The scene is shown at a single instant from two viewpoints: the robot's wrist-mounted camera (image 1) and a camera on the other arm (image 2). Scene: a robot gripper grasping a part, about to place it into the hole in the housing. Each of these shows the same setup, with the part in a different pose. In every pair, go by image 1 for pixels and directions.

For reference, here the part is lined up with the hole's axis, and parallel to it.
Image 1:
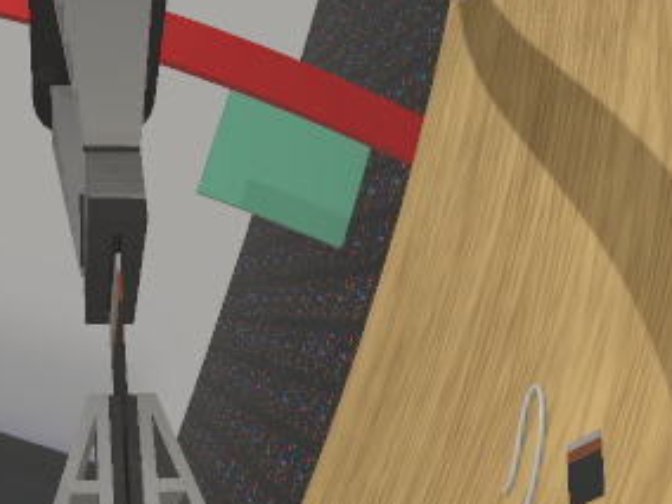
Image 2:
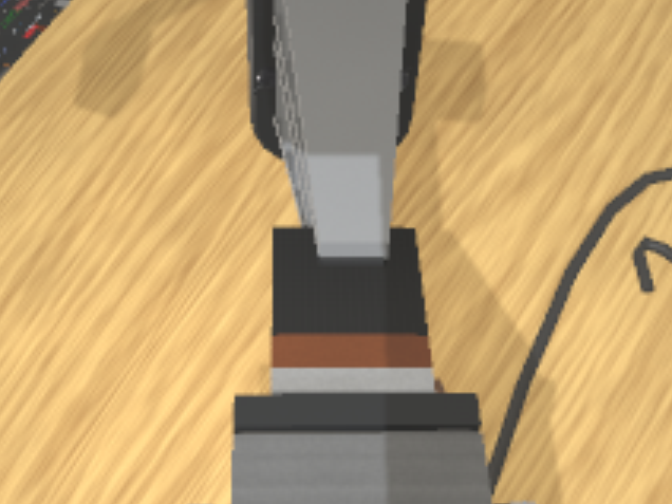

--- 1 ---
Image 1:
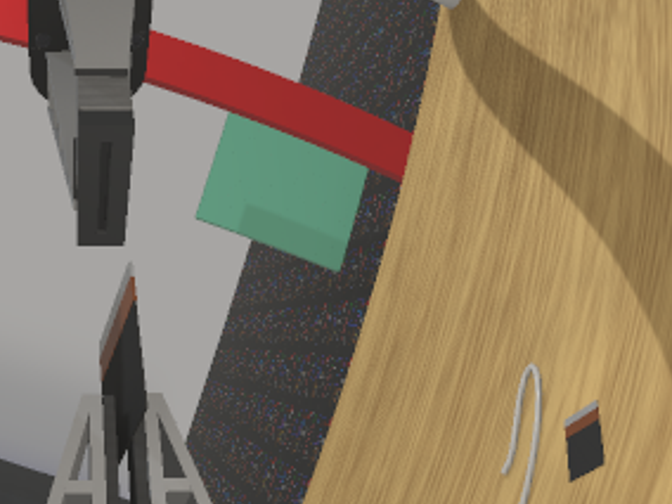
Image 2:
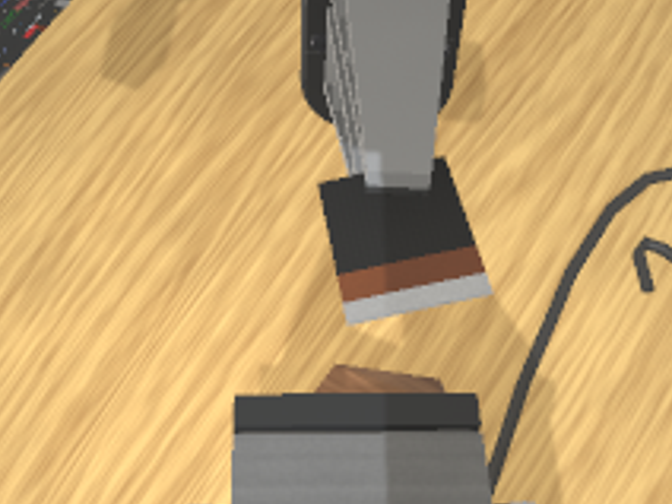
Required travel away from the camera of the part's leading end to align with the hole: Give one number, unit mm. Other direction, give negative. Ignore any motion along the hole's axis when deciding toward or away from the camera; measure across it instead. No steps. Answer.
-11
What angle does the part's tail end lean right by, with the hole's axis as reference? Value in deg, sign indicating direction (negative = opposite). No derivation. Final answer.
0.7
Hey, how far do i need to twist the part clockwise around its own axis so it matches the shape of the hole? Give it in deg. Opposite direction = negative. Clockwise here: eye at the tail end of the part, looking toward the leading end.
-12.1
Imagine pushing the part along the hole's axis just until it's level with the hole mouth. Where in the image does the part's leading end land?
x=109, y=228
